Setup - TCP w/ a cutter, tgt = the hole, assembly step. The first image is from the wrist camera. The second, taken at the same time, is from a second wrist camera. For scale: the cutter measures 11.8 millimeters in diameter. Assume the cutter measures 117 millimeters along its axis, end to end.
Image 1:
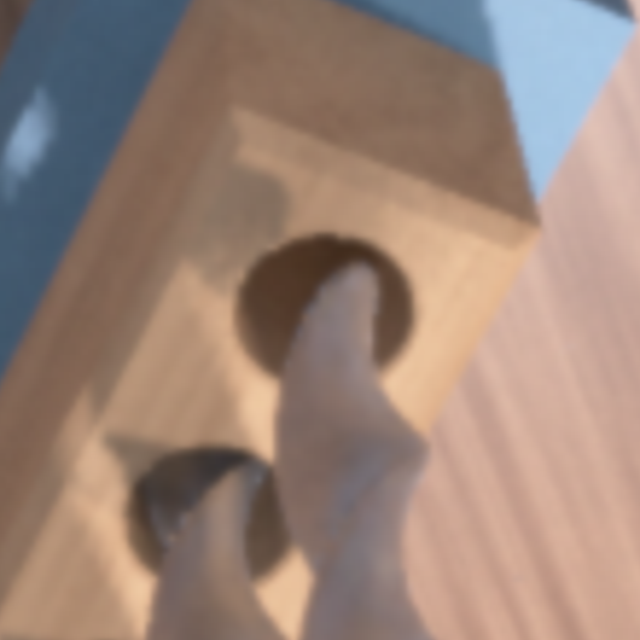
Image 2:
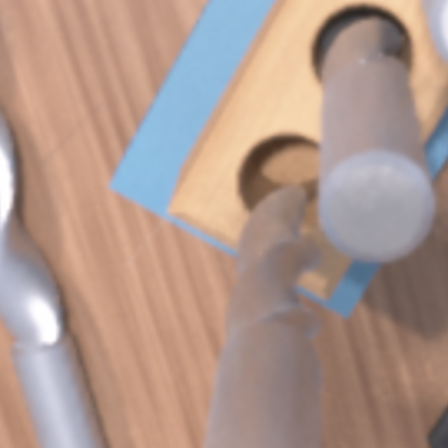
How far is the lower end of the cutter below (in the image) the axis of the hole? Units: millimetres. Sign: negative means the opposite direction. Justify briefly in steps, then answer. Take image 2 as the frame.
Leading end at (282, 220), hole at (287, 183)
Gap along the axis ≈ 7.9 mm
Pushed straight in, it lands at (283, 206)
Its miss has a component of 23.7 px down in the image
Scale that way ≈ 6.54 px/mm
Offset = 23.7 / 6.54 = 3.6 mm
So: 3.6

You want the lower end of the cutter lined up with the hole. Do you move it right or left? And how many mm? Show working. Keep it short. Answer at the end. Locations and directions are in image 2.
Leading end at (282, 220), hole at (287, 183)
Gap along the axis ≈ 7.9 mm
Pushed straight in, it lands at (283, 206)
Its miss has a component of 3.6 px left
Scale that way ≈ 6.73 px/mm
Offset = 3.6 / 6.73 = 0.5 mm
So: right, 0.5 mm

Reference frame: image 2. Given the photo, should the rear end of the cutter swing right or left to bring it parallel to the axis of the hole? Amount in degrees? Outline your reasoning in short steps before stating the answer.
Leading end at (282, 220)
50 mm back along its center line: (272, 327)
If it were straight, that would be at (272, 327)
The difference has a component of 0.0 px right
At about 8.28 px/mm, that's 0.0 / 8.28 = 0.0 mm
Its rear end leans asin(0.0 / 50) = 0° that way
So: 0°
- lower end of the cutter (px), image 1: (335, 326)
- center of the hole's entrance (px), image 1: (324, 316)
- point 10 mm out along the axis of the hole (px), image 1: (332, 379)
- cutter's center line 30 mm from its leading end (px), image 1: (363, 539)
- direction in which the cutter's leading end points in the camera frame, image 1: [-0.08, -0.46, 0.88]
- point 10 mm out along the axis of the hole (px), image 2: (286, 200)
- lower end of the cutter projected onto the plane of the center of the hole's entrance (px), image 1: (328, 276)

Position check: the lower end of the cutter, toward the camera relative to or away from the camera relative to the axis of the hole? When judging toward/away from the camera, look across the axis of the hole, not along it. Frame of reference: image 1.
toward

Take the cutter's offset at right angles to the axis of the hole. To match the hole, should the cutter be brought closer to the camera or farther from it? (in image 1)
Farther

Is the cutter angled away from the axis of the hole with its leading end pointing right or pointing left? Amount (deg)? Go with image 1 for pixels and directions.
0°
